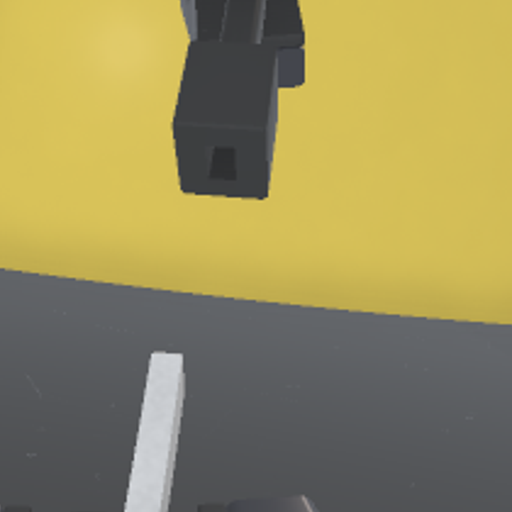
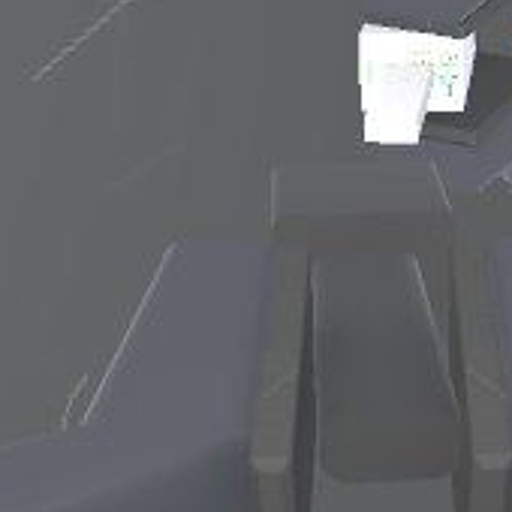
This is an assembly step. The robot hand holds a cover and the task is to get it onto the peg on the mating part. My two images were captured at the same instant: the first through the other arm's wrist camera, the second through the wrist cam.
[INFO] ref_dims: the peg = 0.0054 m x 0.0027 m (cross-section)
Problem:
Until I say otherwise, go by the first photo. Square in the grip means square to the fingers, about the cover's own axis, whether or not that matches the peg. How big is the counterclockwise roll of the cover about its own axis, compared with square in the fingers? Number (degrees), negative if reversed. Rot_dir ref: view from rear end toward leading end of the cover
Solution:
0
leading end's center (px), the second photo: (354, 220)
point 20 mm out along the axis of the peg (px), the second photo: (360, 211)
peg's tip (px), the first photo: (169, 368)
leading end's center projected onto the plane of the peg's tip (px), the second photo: (397, 106)

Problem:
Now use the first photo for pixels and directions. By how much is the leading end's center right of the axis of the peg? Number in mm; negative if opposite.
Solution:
2.8

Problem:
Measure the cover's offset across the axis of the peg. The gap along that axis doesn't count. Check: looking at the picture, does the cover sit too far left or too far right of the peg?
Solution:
Too far right
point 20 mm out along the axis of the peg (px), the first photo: (189, 218)

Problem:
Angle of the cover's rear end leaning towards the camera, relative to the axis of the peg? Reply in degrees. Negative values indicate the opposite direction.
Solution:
13

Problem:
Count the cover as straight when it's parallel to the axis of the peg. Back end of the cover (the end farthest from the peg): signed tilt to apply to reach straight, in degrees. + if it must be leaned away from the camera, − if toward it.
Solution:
13°
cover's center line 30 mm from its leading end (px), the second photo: (383, 392)
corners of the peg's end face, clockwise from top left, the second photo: (368, 123), (410, 124), (410, 140), (369, 139)
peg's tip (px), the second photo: (389, 132)
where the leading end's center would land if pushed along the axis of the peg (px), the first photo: (200, 363)
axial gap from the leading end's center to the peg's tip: 28.1 mm

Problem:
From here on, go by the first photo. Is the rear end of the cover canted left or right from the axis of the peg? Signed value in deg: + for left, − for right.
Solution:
-3

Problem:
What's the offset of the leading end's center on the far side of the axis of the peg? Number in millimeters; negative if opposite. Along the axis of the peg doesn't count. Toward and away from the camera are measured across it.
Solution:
-1.2

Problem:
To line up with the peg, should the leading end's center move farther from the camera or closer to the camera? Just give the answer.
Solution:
farther
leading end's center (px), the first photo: (221, 163)
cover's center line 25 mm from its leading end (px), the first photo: (245, 7)

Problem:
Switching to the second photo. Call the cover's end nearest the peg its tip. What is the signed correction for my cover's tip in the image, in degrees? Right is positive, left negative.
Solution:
10°
